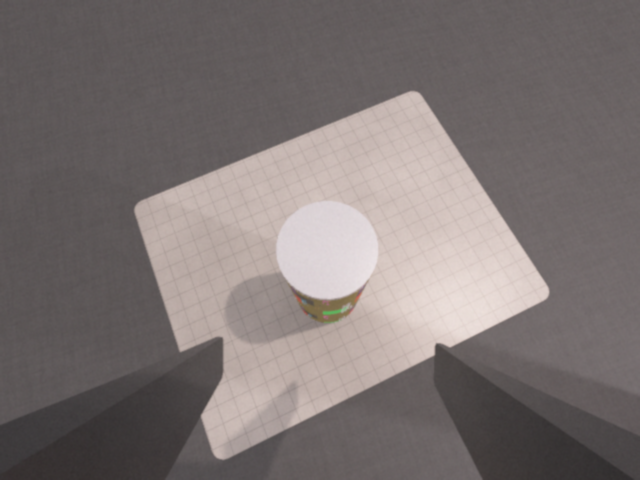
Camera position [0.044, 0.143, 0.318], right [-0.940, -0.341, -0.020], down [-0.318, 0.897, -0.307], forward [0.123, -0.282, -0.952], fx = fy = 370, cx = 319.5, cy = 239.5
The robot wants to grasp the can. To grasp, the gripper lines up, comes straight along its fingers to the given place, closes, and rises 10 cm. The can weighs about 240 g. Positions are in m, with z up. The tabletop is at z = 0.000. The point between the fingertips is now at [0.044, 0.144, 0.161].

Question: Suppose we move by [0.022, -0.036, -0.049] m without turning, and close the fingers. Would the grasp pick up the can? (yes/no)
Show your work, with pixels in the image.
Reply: Open fingertips: [238, 279] and [388, 283]
Their height above the table: 0.112 m
Way in: clear.
The fingers overlap it by 0.025 m from their tips.
Width at the pads: 0.050 m
Once gripped, the pads press on it about 15° from head-on.
Weight: about 240 g
Center of mass: [327, 275]
The pads can hold that.
Answer: yes
